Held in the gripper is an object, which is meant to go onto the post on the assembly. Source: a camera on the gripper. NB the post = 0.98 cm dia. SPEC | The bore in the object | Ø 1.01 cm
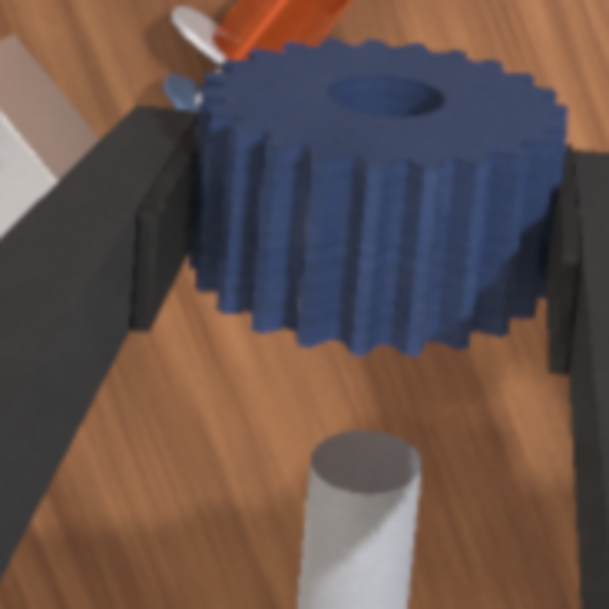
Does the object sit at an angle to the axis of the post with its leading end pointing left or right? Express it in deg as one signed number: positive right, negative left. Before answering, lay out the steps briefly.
Leading end at (371, 264)
10 mm back along its center line: (381, 154)
If it were straight, that would be at (381, 154)
The difference has a component of 0.0 px left
At about 11.75 px/mm, that's 0.0 / 11.75 = 0.0 mm
Its back end leans asin(0.0 / 10) = 0° that way
So: 0
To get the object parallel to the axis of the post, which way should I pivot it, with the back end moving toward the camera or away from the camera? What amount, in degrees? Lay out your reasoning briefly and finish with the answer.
If it were straight, the object would be seen about 64° from end-on
It's seen about 64° from end-on
Its back end leans 64 - 64 = 0°
So: 0°
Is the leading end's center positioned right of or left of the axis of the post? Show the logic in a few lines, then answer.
Leading end at (371, 264), post at (366, 461)
Gap along the axis ≈ 18.9 mm
Pushed straight on, it lands at (352, 465)
Its miss has a component of 12.9 px left
Scale that way ≈ 11.32 px/mm
Offset = 12.9 / 11.32 = 1.1 mm
So: left
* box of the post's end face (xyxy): [310, 430, 420, 494]
